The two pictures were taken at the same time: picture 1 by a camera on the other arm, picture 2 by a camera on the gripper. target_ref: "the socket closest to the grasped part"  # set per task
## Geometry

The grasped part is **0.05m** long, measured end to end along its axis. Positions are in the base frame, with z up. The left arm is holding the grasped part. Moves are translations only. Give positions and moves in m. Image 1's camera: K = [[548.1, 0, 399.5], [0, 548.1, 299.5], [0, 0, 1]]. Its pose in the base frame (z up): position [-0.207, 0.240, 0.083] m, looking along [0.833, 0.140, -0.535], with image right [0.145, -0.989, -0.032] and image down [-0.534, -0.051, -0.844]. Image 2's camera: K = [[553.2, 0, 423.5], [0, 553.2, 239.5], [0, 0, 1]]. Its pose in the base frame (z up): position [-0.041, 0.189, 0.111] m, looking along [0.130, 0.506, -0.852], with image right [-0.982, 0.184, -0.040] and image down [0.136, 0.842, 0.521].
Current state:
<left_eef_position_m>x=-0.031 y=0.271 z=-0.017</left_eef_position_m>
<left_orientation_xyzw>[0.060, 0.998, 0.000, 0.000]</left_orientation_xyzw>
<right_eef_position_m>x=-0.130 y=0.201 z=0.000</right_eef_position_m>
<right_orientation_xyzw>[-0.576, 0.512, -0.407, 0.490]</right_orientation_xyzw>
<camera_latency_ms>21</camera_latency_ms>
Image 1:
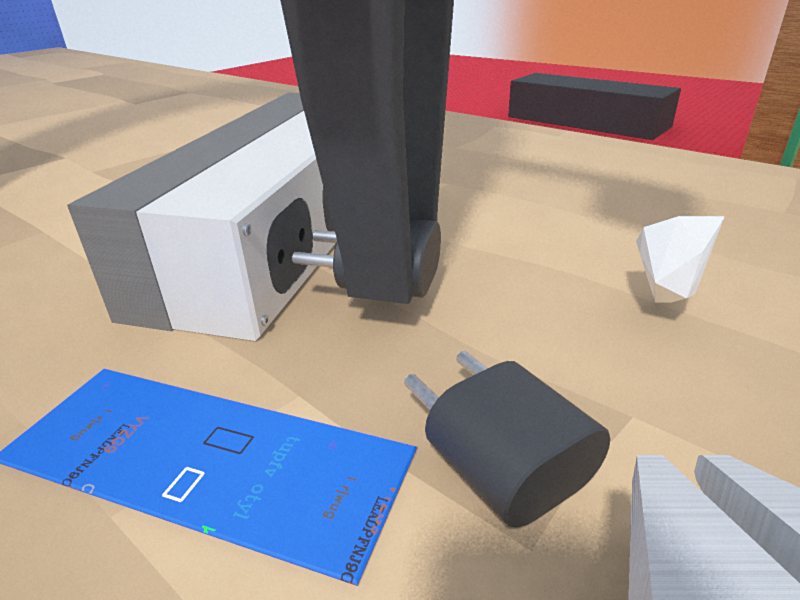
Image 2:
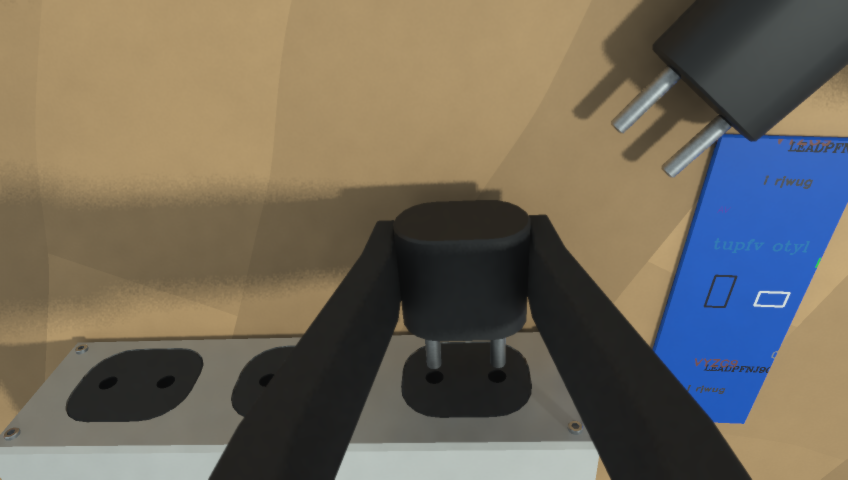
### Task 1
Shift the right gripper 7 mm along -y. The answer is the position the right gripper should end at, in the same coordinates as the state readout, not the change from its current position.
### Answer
x=-0.130 y=0.194 z=0.000

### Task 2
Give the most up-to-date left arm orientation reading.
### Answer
[0.060, 0.998, 0.000, 0.000]

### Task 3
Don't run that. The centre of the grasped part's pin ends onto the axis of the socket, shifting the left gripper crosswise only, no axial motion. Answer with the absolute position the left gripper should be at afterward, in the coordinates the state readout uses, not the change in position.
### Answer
x=-0.031 y=0.271 z=-0.017
